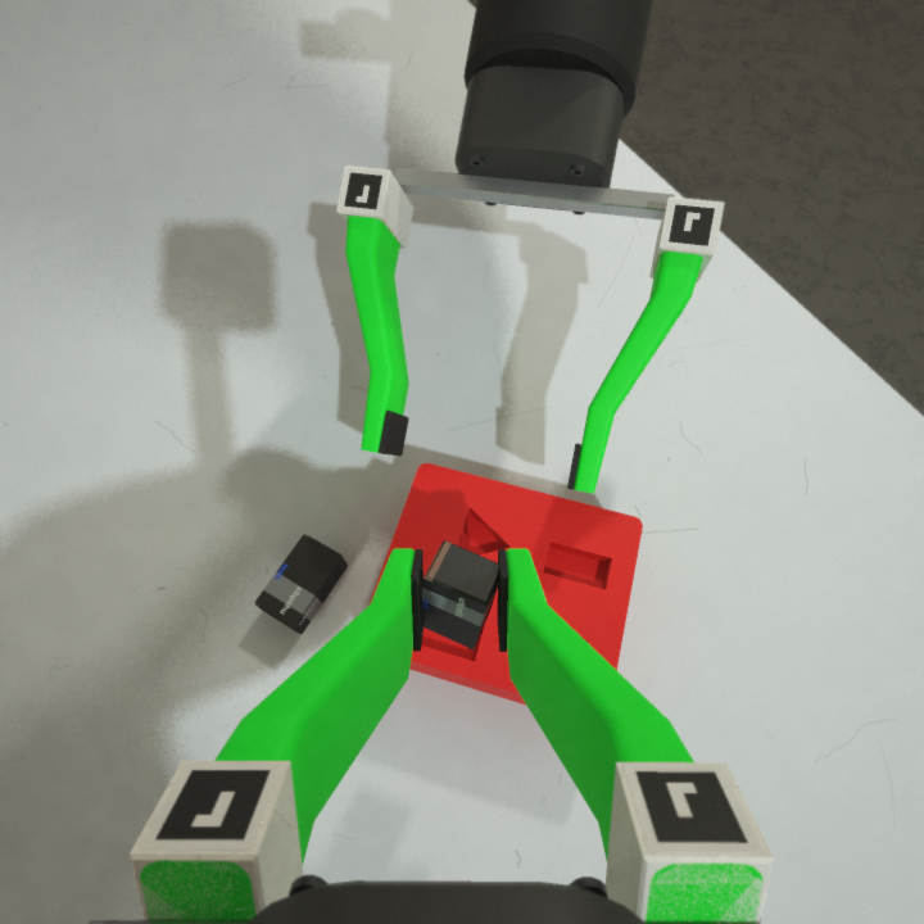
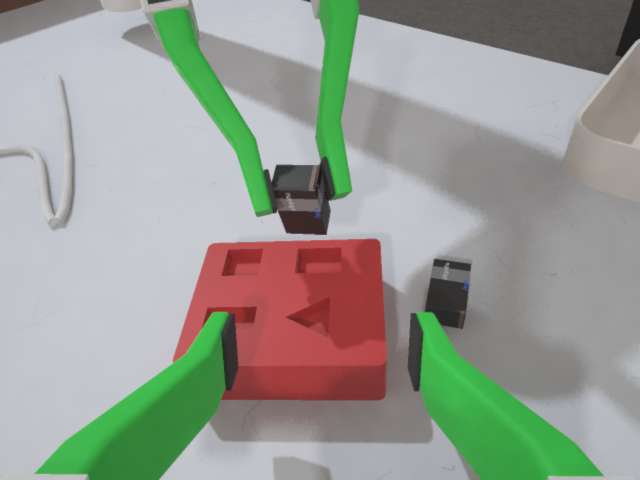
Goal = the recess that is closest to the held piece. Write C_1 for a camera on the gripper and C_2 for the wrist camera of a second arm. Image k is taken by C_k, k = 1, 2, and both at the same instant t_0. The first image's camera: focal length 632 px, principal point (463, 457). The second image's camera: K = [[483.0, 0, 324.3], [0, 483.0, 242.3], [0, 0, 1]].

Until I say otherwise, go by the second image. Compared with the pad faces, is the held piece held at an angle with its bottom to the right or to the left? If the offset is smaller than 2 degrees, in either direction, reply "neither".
right

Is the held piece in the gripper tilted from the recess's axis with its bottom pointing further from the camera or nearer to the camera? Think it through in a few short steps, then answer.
Bottom at (309, 223)
30 mm back along its center line: (295, 178)
If it were straight, that would be at (301, 166)
The difference has a component of 9.6 px nearer to the camera
At about 1.47 px/mm, that's 9.6 / 1.47 = 6.5 mm
Its rear end leans asin(6.5 / 30) = 13° that way, so its bottom points further from the camera
Final answer: further

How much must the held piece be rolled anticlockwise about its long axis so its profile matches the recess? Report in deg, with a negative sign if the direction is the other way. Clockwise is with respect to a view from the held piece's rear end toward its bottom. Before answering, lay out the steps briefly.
Across its bottom, its midline runs from (291, 222) to (327, 223)
Matched to the recess, that would run from (290, 224) to (327, 221)
So it's rolled about 7° clockwise
Final answer: 7

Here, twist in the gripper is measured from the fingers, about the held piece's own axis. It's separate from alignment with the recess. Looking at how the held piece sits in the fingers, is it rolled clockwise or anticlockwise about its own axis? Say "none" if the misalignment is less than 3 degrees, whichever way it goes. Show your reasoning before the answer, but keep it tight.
Across its bottom, its midline runs from (291, 222) to (327, 223)
Square in the fingers, that would run from (291, 228) to (326, 217)
So it's rolled about 23° clockwise
Final answer: clockwise

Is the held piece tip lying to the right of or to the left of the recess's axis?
left

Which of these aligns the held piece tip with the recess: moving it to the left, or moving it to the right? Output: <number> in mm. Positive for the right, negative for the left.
2.1

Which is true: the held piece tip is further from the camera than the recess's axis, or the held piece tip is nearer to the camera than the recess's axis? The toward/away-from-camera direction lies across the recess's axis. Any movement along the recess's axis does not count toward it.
further

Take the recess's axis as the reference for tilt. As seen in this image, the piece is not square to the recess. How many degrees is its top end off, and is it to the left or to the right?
5 degrees, to the left
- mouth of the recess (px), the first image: (450, 628)
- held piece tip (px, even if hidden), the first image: (454, 619)
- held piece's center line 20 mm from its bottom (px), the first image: (460, 590)
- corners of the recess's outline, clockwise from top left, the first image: (428, 596), (487, 613), (474, 661), (413, 642)
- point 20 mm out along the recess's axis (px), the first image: (448, 615)
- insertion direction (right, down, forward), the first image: [0.02, 0.44, 0.90]
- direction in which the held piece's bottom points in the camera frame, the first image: [-0.10, 0.61, 0.79]
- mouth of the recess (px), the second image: (318, 260)
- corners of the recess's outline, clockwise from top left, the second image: (297, 248), (341, 247), (340, 272), (294, 273)
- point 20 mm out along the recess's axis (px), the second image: (314, 228)
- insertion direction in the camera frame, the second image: [0.08, 0.72, 0.69]
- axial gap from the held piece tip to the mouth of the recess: 22.3 mm
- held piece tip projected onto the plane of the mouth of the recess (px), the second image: (313, 258)
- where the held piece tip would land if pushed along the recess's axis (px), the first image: (456, 633)
